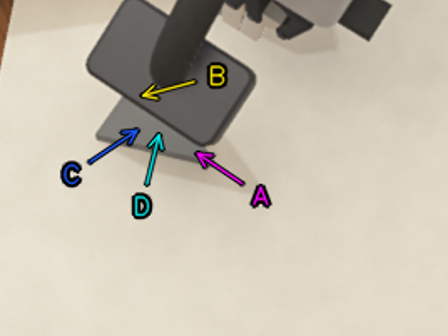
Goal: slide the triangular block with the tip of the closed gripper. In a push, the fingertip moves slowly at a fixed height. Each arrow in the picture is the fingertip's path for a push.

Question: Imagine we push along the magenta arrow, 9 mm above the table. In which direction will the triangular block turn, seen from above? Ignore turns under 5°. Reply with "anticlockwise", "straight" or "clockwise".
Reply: straight
